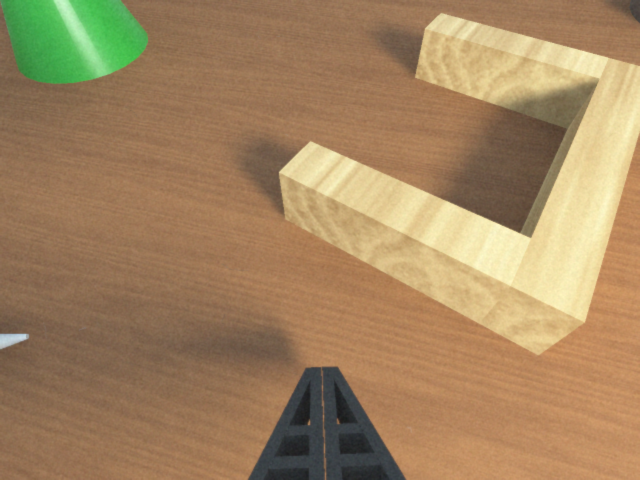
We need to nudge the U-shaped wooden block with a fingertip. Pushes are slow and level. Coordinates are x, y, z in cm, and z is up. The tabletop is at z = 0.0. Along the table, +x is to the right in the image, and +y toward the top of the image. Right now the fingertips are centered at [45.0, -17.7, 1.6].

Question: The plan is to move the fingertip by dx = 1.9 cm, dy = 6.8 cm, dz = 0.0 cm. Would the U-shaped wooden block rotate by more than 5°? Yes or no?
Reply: Yes

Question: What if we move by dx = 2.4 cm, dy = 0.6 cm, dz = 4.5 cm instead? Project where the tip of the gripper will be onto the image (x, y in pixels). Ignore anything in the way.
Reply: [437, 294]
